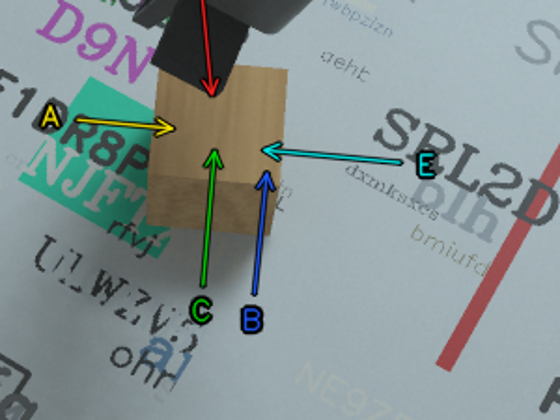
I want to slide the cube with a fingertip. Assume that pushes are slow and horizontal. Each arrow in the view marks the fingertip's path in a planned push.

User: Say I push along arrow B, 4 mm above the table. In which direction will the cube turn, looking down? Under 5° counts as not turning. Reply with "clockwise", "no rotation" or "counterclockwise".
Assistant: counterclockwise
